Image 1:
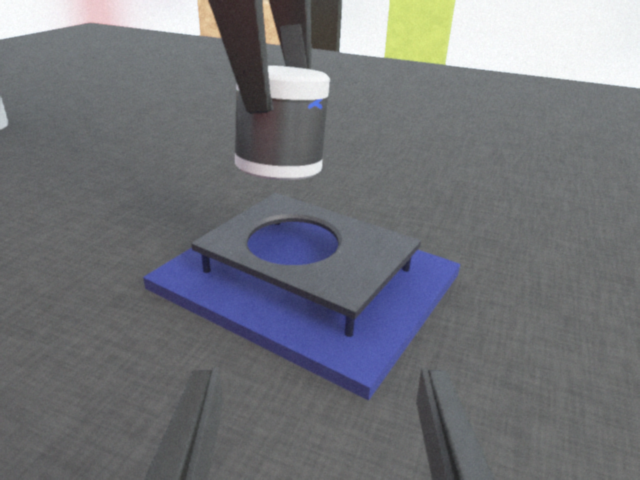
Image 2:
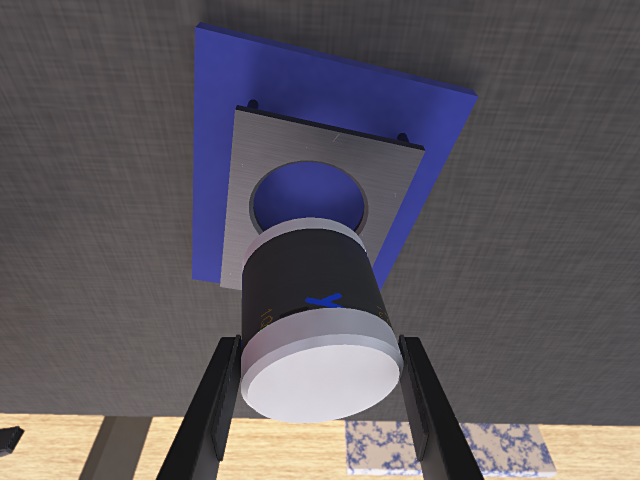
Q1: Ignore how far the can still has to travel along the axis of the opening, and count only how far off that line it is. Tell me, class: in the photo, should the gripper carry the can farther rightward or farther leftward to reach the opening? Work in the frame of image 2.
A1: It should carry it farther rightward.
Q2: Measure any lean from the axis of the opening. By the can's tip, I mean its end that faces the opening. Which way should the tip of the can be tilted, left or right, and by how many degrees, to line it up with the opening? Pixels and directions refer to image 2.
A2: Right, 8 degrees
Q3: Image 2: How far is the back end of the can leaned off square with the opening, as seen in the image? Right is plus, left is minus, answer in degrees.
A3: 8°
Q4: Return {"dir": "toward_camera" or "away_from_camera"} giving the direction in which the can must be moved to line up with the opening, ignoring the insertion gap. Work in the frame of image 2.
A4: {"dir": "away_from_camera"}
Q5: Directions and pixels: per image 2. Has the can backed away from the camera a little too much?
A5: No
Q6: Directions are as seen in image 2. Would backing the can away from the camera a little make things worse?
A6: No
